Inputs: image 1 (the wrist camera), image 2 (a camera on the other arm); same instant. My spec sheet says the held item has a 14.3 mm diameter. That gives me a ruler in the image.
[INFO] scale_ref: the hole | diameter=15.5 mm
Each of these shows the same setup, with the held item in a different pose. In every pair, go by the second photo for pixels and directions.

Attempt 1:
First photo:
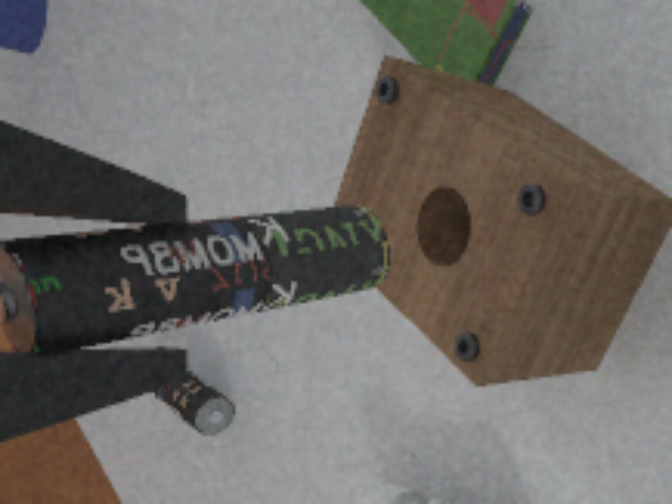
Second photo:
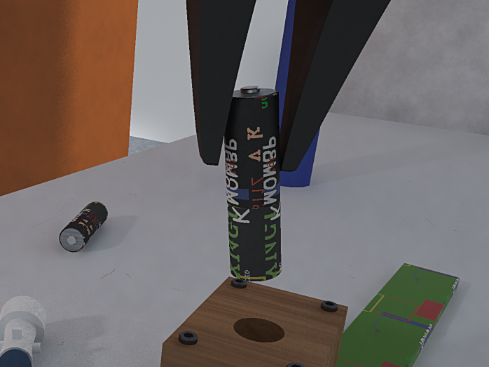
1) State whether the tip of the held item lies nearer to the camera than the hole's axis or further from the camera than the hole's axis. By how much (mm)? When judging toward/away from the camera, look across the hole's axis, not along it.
5.1 mm nearer

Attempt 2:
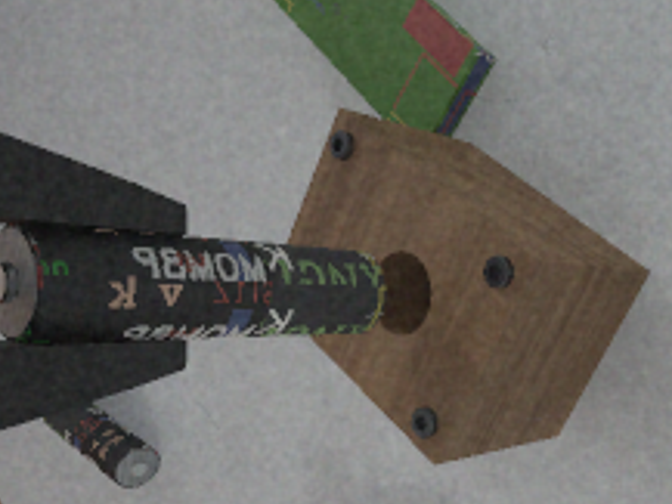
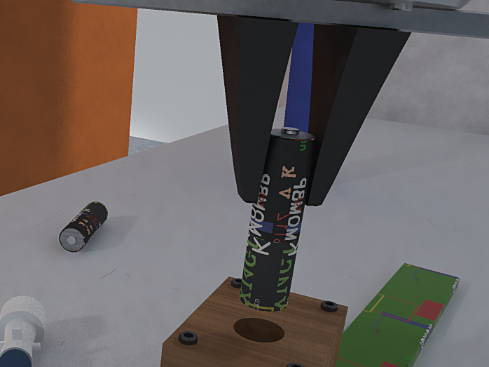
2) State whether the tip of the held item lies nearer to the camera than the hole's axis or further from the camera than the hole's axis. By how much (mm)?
0.0 mm

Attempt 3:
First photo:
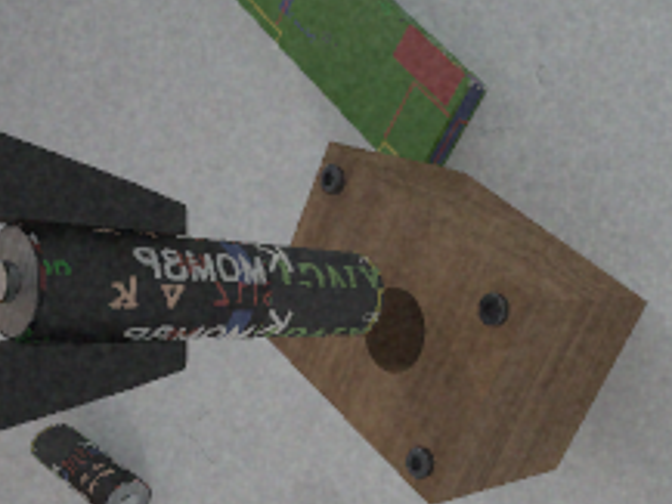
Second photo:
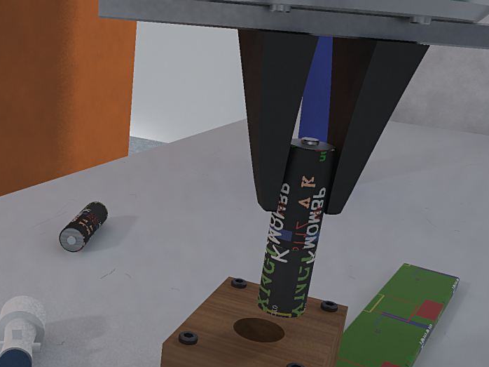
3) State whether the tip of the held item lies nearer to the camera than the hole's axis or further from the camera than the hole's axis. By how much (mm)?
3.8 mm further

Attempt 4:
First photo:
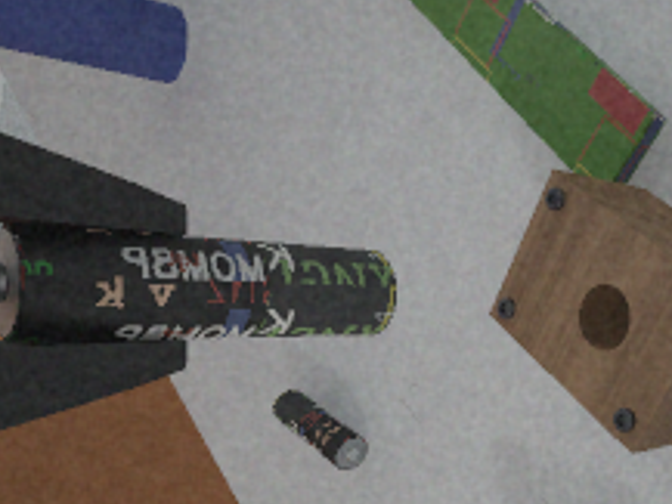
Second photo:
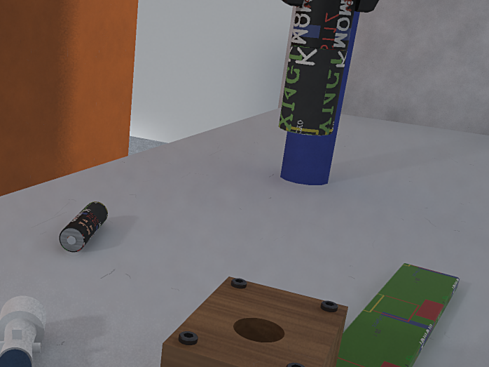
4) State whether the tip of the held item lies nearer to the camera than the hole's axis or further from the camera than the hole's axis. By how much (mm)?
1.5 mm further

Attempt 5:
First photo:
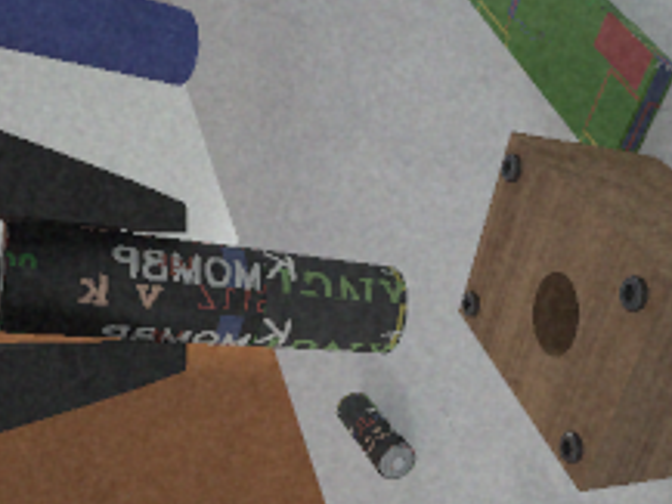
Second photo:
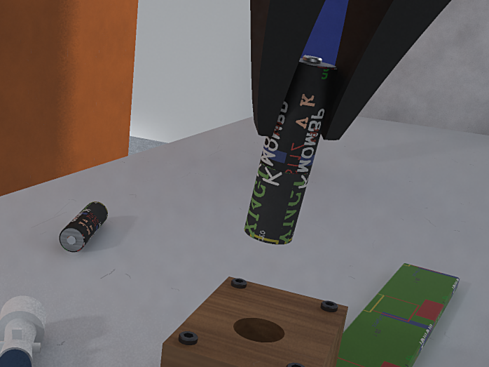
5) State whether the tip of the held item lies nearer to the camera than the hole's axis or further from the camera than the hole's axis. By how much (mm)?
5.7 mm further
